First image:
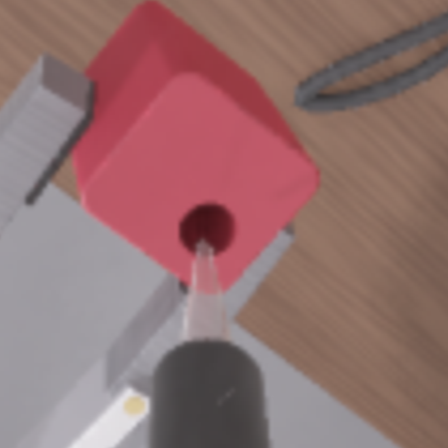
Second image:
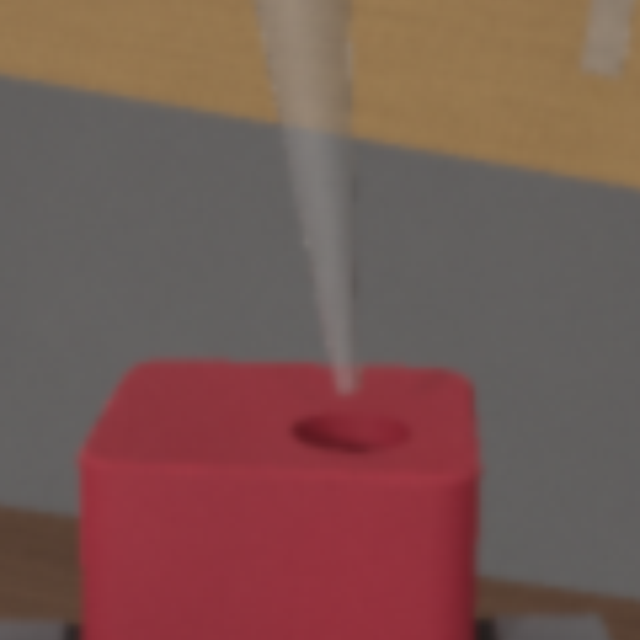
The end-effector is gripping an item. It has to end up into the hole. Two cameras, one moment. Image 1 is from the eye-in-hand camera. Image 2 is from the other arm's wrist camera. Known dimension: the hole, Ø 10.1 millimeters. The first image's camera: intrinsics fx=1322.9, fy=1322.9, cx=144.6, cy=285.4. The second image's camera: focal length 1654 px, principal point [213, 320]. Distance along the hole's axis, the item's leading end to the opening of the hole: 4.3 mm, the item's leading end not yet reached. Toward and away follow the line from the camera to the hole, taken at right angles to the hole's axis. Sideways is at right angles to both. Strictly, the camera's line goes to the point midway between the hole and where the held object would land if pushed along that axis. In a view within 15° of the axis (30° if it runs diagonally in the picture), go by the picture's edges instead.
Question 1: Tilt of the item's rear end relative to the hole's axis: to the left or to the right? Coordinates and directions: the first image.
left
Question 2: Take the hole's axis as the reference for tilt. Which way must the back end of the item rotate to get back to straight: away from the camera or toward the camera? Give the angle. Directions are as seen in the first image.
Away from the camera, 3°
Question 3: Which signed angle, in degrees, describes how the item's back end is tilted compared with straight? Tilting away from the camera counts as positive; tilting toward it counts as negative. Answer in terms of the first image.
-3°
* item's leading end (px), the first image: [204, 246]
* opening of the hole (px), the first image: [207, 230]
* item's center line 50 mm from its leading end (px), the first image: [207, 398]
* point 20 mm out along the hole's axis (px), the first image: [228, 280]
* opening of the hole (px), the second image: [351, 431]
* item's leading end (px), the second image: [347, 389]
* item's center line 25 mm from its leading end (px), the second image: [312, 88]
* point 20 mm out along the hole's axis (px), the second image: [355, 194]
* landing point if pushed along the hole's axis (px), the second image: [346, 438]
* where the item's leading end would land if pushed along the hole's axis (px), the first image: [200, 236]
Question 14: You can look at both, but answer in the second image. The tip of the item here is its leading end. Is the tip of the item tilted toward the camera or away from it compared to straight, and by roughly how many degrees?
Away from the camera, 5°
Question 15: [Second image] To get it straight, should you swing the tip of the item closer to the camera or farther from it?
closer
